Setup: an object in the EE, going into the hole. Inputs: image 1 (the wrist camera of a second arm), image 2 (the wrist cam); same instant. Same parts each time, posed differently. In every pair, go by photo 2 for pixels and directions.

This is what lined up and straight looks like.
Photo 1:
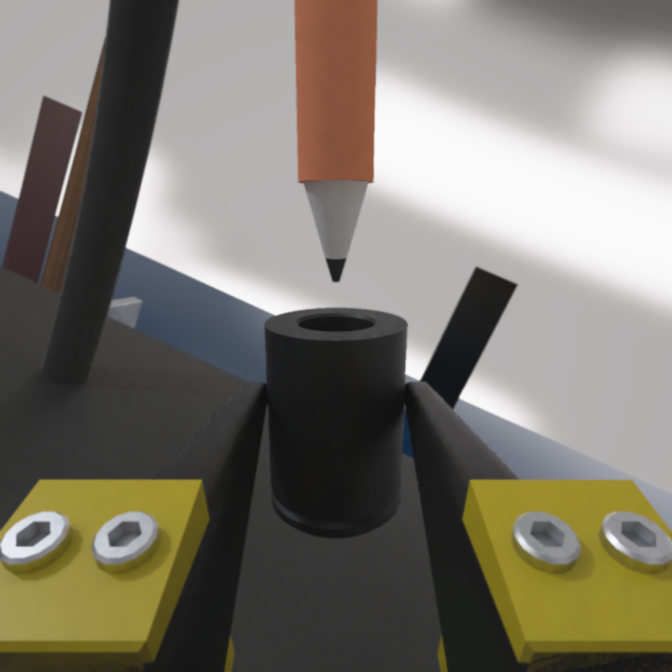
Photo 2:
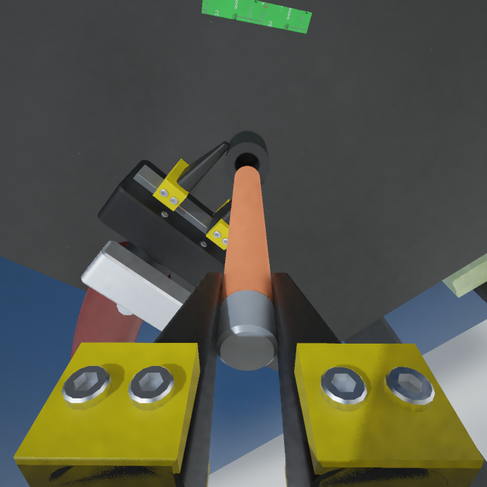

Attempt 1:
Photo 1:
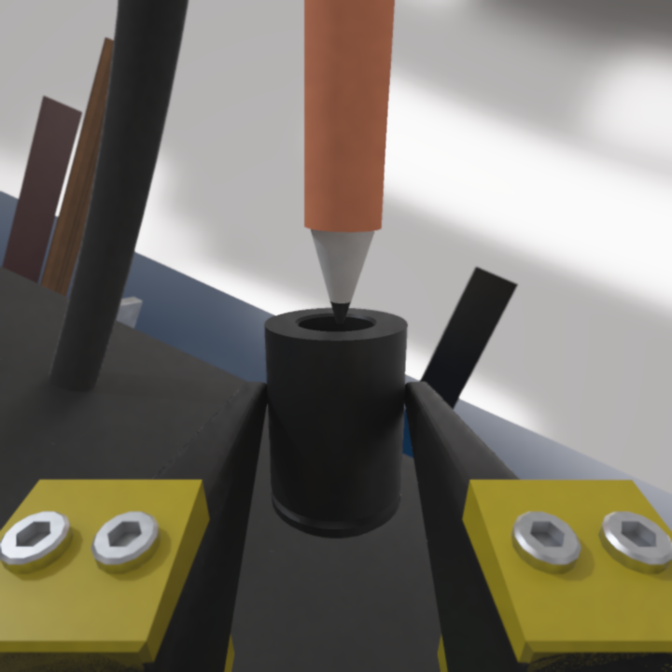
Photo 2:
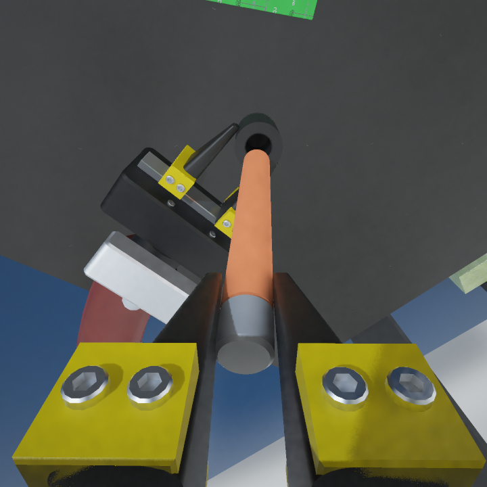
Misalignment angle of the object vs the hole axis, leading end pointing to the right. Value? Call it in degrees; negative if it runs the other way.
+2.6
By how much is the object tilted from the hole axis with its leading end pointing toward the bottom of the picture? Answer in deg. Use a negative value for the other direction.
-5.2
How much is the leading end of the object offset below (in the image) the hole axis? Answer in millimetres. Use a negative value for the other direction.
+2.0
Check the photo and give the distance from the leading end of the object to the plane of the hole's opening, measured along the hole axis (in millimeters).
0.2

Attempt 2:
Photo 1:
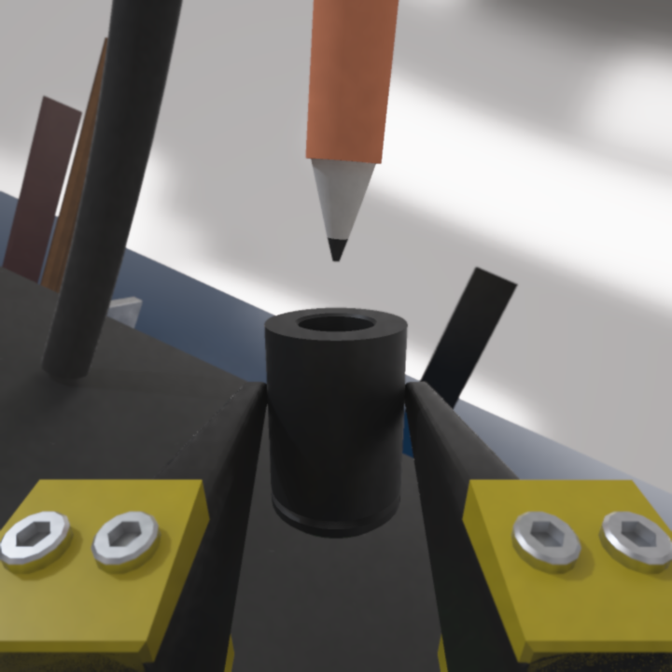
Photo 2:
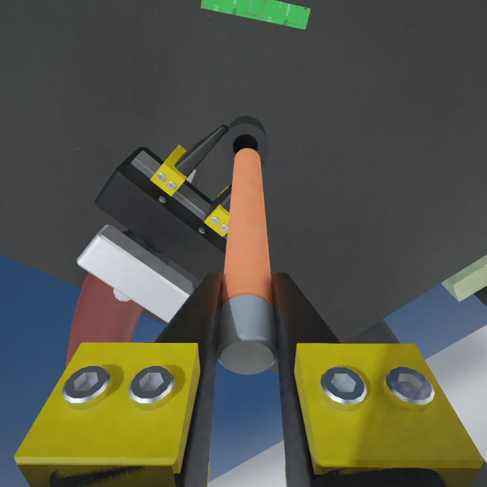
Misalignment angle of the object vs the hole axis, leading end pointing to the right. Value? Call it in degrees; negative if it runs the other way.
0.0
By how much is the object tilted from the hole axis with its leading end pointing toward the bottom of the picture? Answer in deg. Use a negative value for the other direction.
-6.6
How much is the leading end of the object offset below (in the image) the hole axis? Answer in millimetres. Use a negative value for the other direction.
-1.2
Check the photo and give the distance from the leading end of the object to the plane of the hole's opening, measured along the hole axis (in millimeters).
11.4

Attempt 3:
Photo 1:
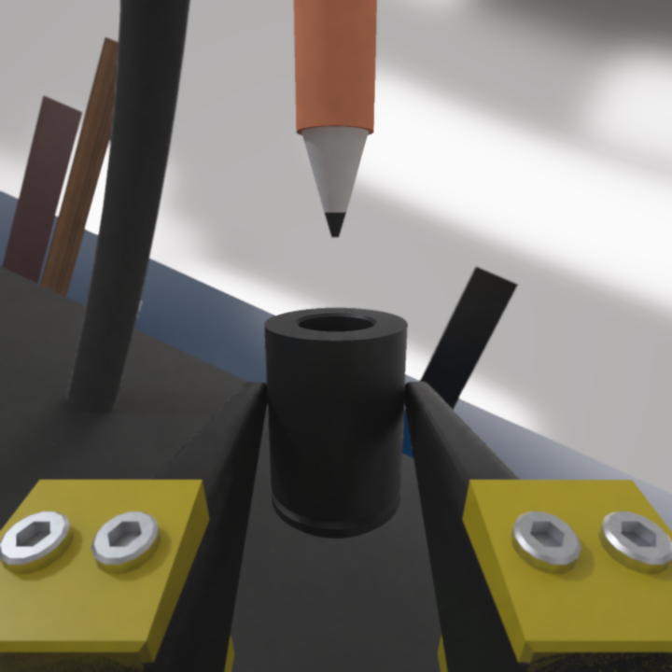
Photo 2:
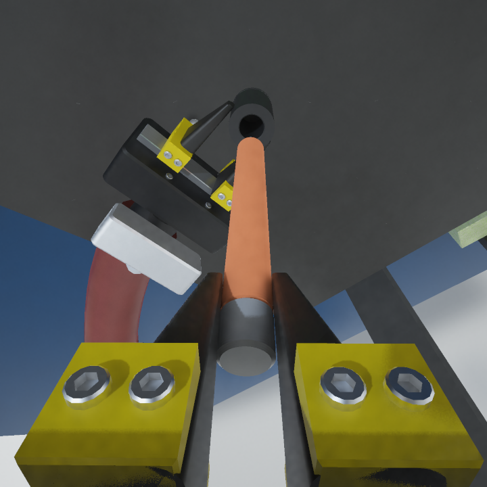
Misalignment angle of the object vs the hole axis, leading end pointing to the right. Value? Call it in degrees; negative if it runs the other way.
0.0
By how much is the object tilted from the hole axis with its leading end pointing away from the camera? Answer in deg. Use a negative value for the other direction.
0.0
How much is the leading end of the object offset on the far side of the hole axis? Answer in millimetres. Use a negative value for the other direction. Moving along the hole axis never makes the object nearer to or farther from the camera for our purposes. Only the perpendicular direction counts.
+0.1
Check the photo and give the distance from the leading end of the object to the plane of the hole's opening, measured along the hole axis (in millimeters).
15.9
